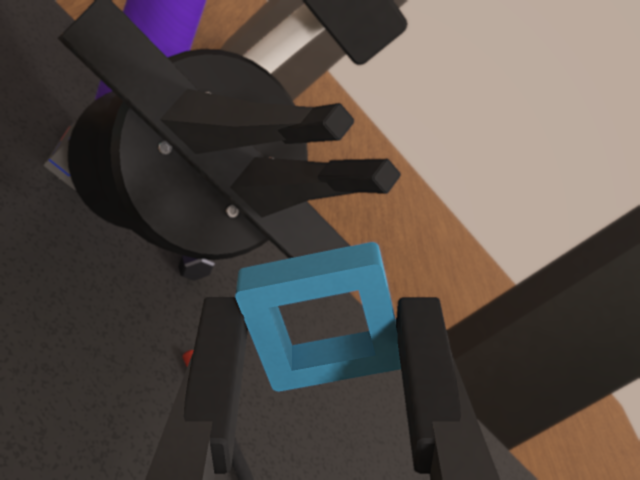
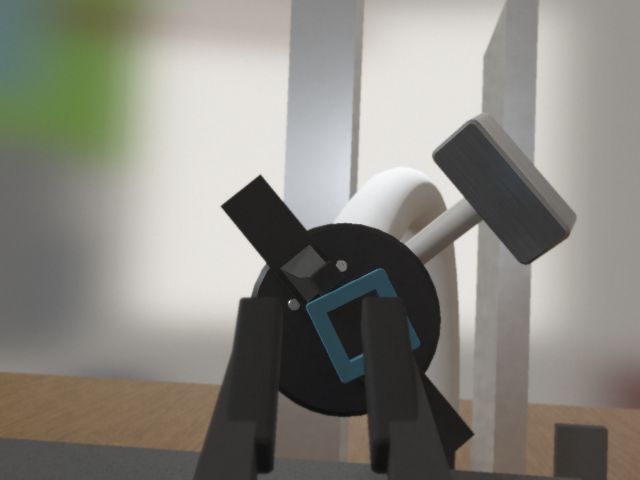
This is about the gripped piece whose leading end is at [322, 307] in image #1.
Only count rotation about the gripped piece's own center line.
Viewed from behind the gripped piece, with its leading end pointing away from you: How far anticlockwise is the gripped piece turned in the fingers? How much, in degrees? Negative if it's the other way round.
+13.4
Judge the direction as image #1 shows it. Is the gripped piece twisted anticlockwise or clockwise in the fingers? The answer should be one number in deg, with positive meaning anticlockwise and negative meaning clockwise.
+13.4
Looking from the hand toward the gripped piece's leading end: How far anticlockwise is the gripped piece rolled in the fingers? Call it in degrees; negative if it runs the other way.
+13.4
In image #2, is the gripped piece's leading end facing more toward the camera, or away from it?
toward
